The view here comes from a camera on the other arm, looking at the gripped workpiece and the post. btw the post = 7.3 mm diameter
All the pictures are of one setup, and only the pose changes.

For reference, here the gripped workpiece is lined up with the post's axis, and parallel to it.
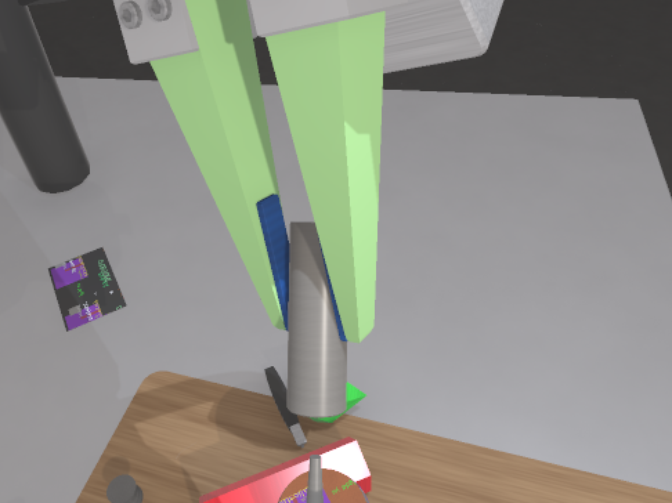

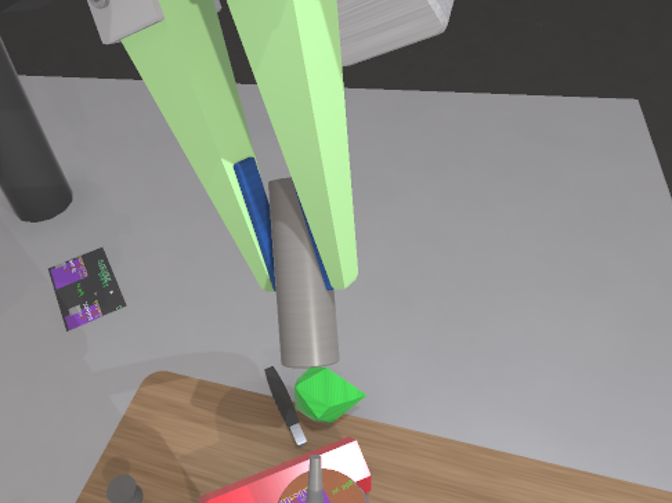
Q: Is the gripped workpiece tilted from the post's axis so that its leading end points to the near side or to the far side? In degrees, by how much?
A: Near side, 4.4°
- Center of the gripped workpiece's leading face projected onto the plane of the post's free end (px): [308, 454]
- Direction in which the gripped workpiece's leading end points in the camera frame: [0.08, 0.99, -0.09]
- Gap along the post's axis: 18.1 mm

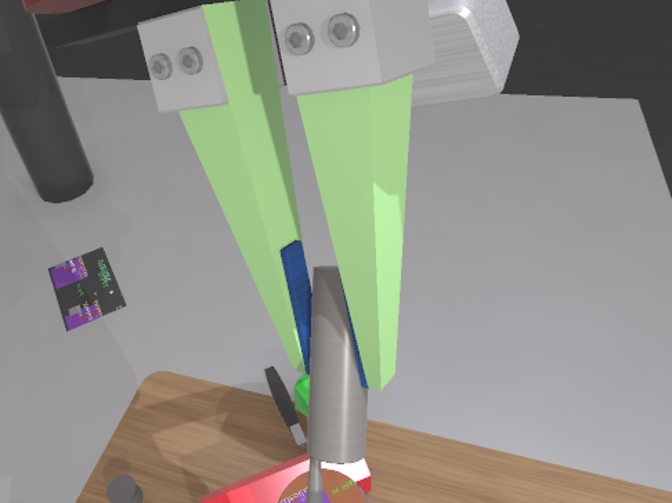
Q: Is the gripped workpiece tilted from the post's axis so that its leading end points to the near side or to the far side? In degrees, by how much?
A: Near side, 1.6°
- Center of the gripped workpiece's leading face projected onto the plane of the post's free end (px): [336, 454]
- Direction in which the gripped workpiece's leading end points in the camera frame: [-0.04, 1.00, -0.03]
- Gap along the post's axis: 0.3 mm

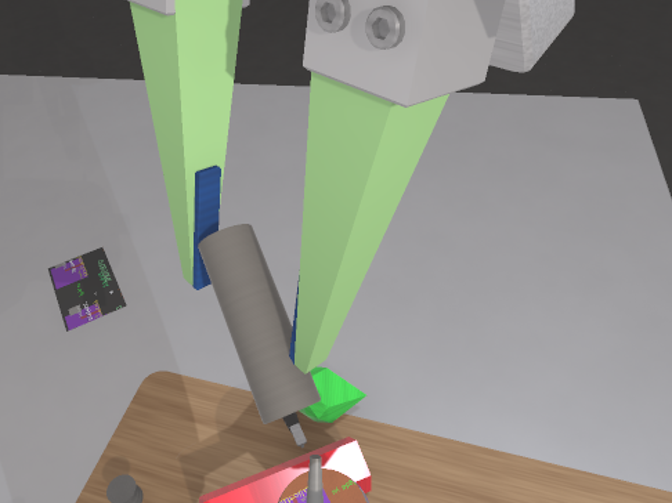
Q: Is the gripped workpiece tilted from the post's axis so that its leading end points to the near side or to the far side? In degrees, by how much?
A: Near side, 16.9°
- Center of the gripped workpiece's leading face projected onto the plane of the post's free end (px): [291, 469]
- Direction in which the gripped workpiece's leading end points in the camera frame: [0.38, 0.88, -0.28]
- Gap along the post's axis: 10.6 mm

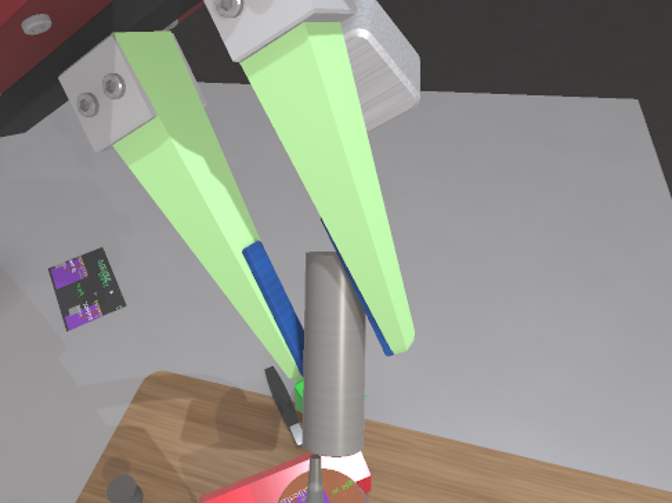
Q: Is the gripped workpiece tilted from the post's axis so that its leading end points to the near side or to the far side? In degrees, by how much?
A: 0.0°
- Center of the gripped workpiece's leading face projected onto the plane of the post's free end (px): [332, 464]
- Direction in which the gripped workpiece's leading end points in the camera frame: [-0.02, 1.00, -0.01]
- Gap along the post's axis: 3.7 mm

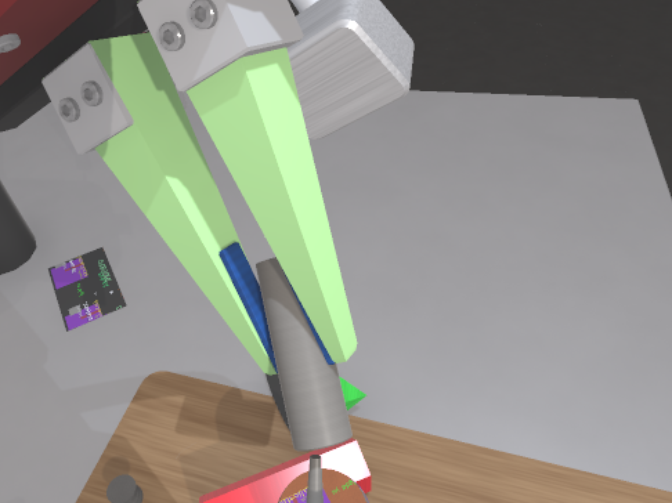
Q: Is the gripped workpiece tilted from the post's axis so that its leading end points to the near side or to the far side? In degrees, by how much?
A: Near side, 10.8°
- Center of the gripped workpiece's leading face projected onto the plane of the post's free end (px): [323, 460]
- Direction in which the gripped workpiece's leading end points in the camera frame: [0.22, 0.96, -0.20]
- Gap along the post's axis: 3.4 mm
